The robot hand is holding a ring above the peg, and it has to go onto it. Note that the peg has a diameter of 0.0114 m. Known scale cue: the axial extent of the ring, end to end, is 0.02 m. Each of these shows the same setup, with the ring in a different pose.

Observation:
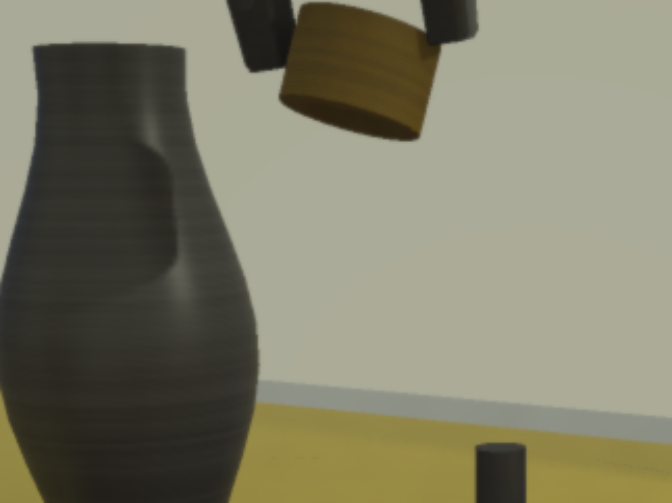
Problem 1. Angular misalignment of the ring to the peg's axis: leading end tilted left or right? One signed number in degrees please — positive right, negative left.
-15
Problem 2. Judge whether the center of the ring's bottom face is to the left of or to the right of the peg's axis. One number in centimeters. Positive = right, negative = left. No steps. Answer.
-3.15

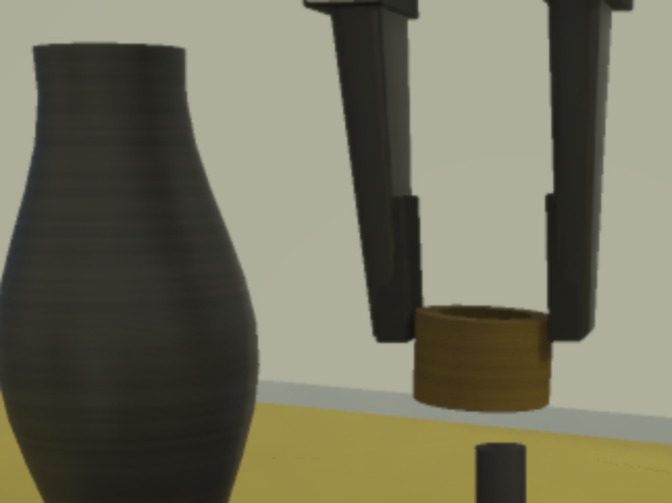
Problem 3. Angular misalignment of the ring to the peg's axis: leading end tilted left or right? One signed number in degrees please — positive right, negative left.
-3
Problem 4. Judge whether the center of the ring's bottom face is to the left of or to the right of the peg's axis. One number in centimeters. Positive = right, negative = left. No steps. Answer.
-0.43

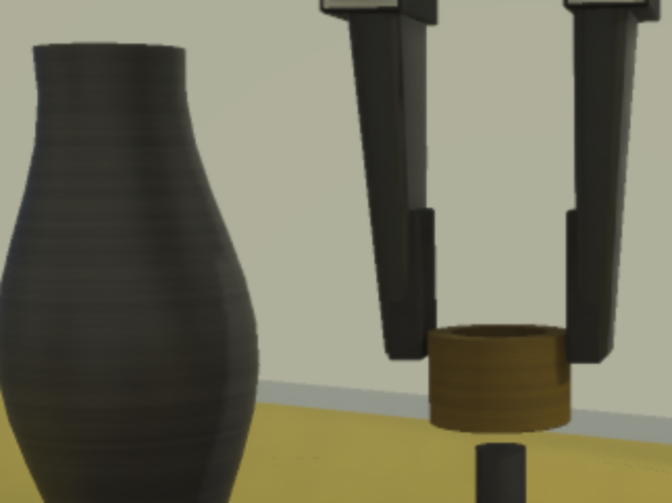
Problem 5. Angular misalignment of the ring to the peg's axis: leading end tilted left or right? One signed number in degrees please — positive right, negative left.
0
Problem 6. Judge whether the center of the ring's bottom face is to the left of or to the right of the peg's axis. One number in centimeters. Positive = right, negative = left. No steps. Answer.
0.00

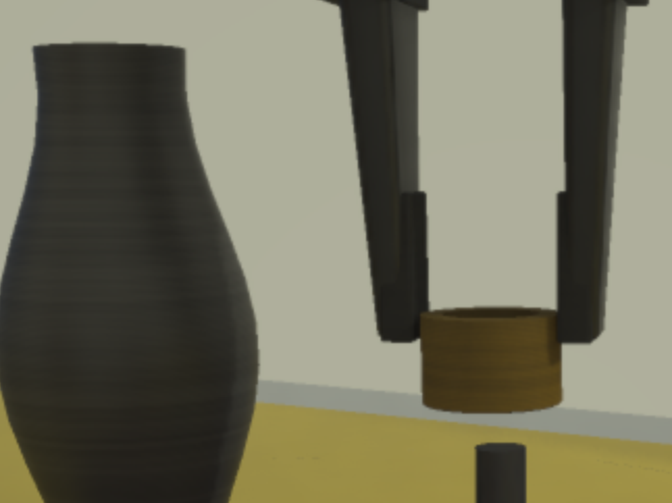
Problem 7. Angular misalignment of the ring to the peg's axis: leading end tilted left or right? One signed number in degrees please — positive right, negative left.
0
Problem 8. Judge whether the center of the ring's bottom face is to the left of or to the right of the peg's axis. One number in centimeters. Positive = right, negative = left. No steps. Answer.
-0.17

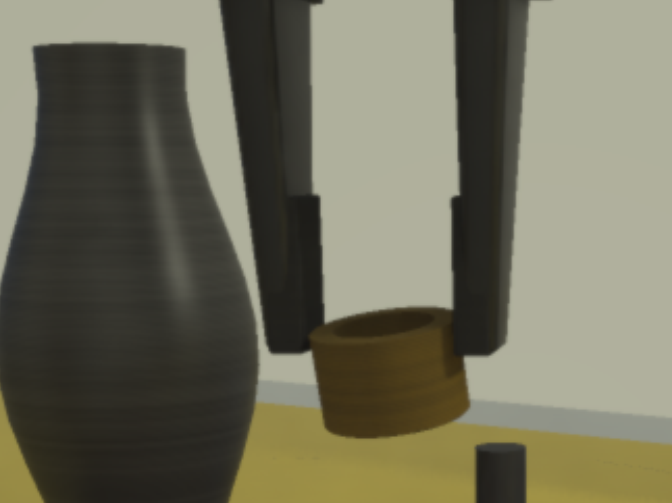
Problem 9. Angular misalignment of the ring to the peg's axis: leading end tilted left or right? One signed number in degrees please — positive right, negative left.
7
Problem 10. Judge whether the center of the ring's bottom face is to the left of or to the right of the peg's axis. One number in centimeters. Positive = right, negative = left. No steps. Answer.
-2.22

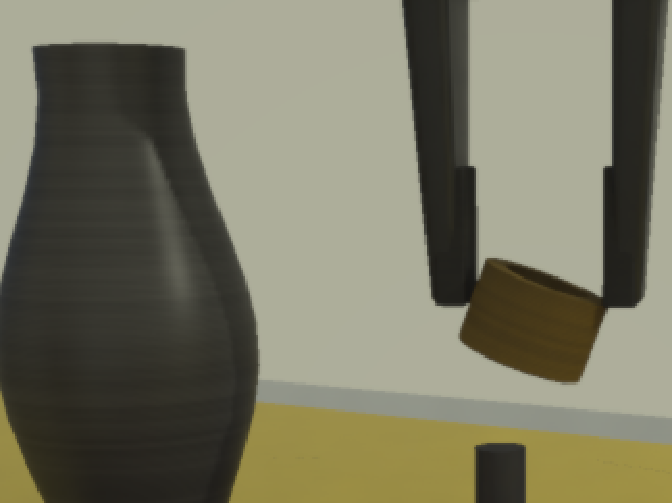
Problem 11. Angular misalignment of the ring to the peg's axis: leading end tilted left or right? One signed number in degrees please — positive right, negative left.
-20
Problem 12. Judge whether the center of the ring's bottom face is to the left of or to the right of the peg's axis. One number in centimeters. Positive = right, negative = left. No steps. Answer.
0.45

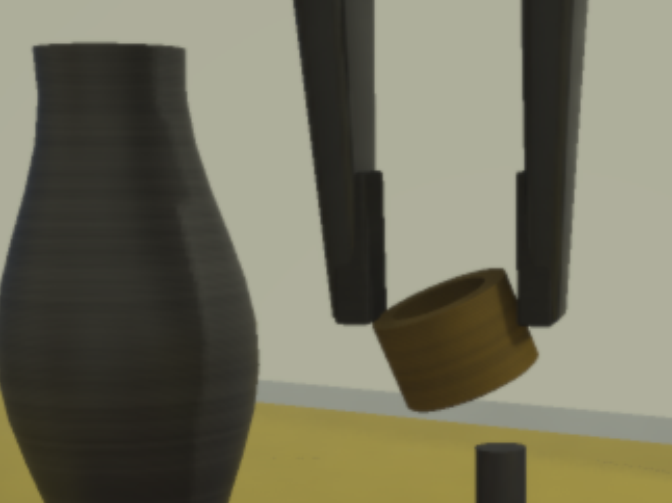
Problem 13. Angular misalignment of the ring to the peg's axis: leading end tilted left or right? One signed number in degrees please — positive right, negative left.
21
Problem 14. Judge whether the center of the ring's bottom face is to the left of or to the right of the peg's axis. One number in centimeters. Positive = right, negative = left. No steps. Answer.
-0.59

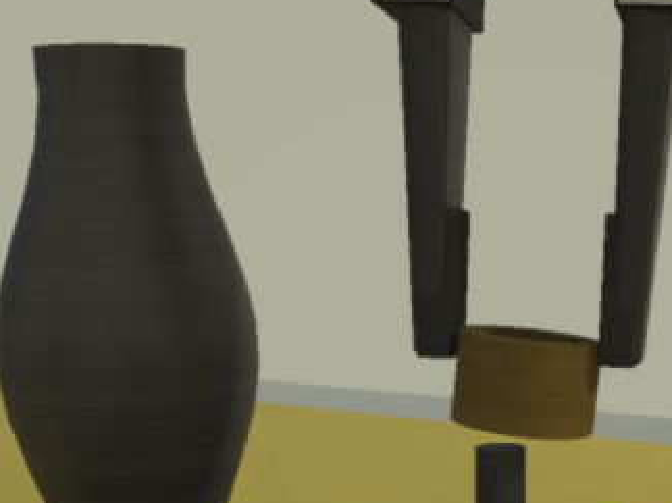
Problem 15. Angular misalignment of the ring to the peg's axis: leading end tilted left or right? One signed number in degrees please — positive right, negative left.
-6
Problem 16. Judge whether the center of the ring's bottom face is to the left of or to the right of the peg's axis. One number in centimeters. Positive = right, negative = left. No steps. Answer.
0.47
